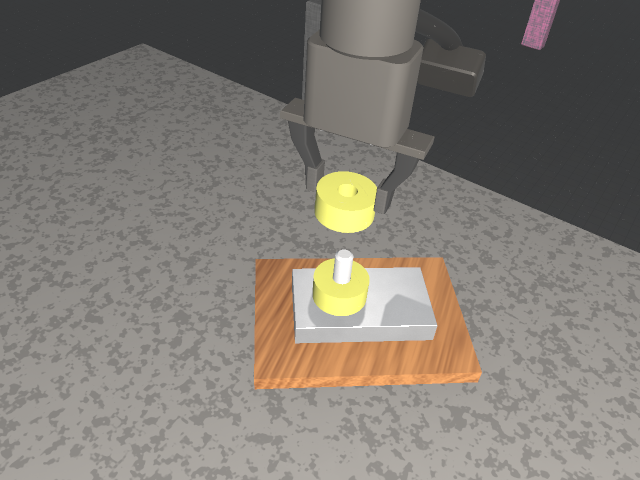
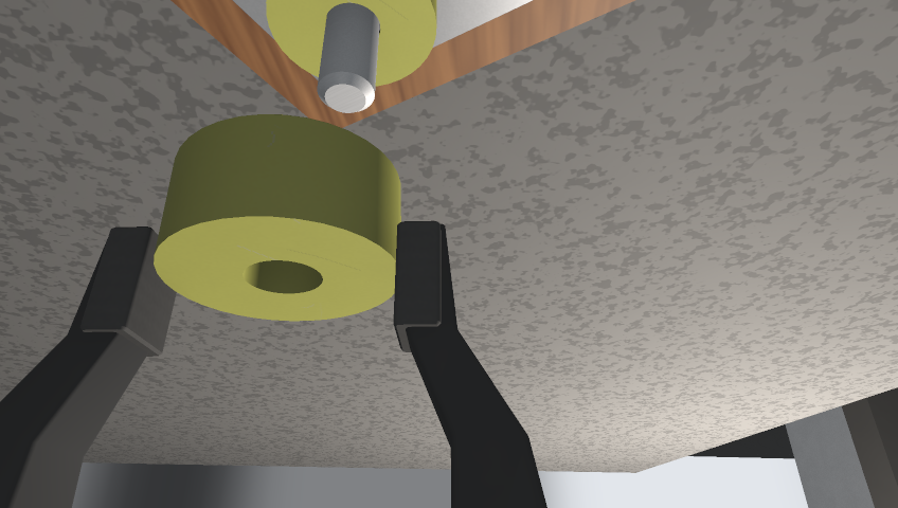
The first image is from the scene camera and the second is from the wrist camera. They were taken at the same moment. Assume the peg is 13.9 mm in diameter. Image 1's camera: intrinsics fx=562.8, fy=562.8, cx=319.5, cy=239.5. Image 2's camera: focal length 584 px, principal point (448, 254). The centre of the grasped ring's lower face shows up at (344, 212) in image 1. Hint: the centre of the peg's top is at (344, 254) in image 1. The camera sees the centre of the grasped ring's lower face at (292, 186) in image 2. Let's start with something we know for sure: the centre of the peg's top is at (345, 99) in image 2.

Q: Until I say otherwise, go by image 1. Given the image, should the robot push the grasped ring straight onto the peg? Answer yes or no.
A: No. Move the grasped ring 3.9 mm right and 10.4 mm towards the camera. Then guide it straight on.
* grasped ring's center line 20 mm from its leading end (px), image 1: (347, 191)
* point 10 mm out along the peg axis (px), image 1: (345, 244)
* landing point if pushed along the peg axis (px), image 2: (308, 73)
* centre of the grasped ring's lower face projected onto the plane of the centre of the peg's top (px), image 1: (340, 244)
